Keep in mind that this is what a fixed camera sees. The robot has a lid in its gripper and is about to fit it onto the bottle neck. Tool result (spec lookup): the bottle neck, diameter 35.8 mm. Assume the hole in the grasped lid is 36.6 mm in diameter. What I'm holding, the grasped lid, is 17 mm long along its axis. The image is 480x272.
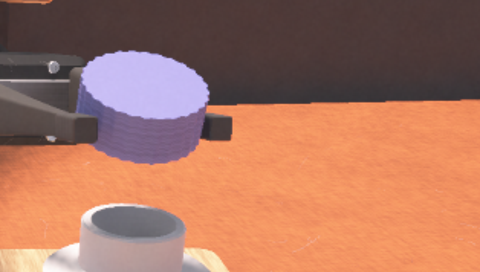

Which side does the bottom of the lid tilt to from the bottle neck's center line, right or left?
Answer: Left
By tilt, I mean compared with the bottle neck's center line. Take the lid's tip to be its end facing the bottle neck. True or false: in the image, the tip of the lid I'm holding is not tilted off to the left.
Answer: False
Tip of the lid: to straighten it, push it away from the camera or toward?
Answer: Toward
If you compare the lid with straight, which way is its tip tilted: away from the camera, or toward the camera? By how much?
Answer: Away from the camera, 16 degrees
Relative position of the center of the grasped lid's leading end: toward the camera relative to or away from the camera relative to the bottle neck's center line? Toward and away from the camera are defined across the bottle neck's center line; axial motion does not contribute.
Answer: Away
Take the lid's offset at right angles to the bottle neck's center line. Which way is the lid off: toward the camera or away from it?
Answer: Away from the camera, 6.0 mm.
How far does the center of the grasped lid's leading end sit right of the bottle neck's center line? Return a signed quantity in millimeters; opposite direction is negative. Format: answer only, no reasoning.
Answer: -1.8
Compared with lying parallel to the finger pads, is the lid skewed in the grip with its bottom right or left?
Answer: Right
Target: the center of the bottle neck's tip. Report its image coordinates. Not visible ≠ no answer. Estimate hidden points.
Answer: x=134, y=221
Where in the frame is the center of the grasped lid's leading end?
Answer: x=137, y=128
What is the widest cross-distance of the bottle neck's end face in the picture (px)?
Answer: 101 px
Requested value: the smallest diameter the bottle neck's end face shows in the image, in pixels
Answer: 36 px
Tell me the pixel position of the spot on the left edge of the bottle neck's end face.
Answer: x=83, y=216
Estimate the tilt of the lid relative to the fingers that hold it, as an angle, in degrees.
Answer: 117°
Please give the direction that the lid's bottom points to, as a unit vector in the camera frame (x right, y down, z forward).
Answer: [-0.15, 0.80, 0.59]
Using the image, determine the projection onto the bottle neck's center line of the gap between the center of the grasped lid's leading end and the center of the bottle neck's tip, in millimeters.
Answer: 31.1 mm
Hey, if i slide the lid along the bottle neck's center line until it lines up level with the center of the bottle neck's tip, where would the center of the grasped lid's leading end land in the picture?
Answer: x=129, y=214
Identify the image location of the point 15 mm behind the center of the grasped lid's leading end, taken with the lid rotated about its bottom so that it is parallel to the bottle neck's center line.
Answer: x=141, y=84
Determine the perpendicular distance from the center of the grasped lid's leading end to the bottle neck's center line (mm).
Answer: 6.3 mm
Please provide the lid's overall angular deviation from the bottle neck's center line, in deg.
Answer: 16°
